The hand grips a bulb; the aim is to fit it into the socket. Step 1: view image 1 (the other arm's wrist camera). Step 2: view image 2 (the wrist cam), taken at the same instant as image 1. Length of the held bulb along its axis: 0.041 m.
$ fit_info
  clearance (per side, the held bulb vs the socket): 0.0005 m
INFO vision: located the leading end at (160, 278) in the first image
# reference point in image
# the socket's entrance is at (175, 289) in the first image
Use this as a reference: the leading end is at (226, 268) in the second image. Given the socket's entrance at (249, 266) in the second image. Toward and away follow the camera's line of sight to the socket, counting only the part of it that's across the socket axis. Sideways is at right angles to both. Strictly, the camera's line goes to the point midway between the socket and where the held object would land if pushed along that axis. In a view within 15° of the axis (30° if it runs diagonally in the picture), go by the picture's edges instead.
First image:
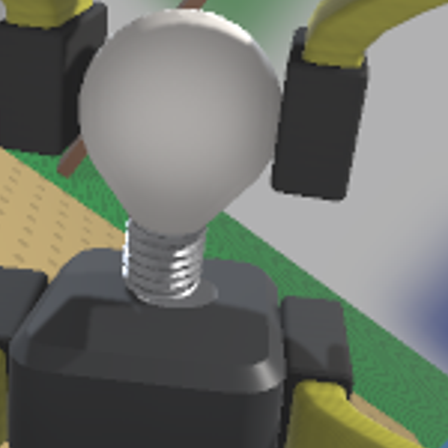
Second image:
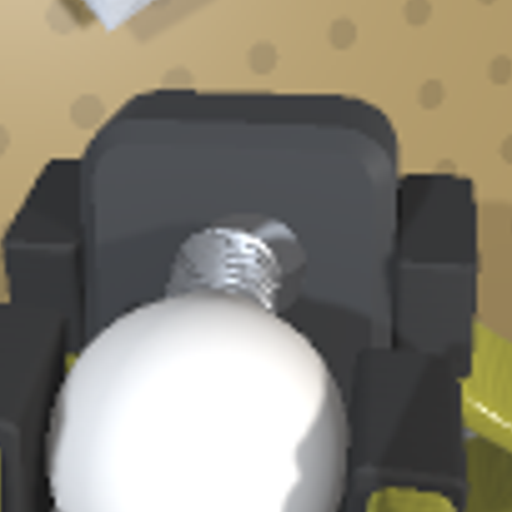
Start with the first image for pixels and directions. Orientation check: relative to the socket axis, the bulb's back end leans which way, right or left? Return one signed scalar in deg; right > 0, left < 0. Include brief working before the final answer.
Leading end at (160, 278)
30 mm back along its center line: (182, 96)
If it were straight, that would be at (173, 83)
The difference has a component of 10.5 px right
At about 7.21 px/mm, that's 10.5 / 7.21 = 1.5 mm
Its back end leans asin(1.5 / 30) = 3° that way, so its leading end points left
Answer: 3
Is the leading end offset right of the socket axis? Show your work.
Leading end at (160, 278), socket at (175, 289)
Gap along the axis ≈ 1.4 mm
Pushed straight in, it lands at (160, 287)
Its miss has a component of 15.2 px left
Scale that way ≈ 6.55 px/mm
Offset = 15.2 / 6.55 = 2.3 mm
Answer: No
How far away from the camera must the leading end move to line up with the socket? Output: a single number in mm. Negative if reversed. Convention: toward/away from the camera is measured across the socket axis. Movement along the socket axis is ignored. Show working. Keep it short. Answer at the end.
The first image: leading end at (160, 278), socket at (175, 289)
The second image: leading end at (226, 268), socket at (249, 266)
Let g be the gap along the axis, d the offset away from the first image's camera, and s the offset to the right in the first image
s ≈ -2.3 mm
In the first image it looks 1.4 mm out along the axis: 0.91 g + 0.41 d = 1.4
In the second image it looks 1.1 mm out along the axis: 0.41 g - 0.83 d - 0.37 s = 1.1
Solving: g = 1.4 mm, d = 0.4 mm
Answer: -0.4
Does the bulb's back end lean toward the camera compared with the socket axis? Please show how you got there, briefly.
If it were straight, the bulb would be seen about 67° from end-on
It's seen about 54° from end-on
Its back end leans 67 - 54 = 13° toward the camera, so its leading end points away from the camera
Answer: Yes
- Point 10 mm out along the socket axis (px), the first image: (179, 226)
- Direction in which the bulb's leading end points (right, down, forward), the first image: [-0.11, 0.89, 0.44]
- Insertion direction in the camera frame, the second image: [0.14, -0.25, 0.96]
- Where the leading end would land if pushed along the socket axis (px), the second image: (228, 264)
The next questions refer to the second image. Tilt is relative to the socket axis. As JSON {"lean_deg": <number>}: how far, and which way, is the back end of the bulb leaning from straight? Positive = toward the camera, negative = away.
{"lean_deg": -11}
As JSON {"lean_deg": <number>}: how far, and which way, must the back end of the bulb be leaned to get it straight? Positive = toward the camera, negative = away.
{"lean_deg": 11}
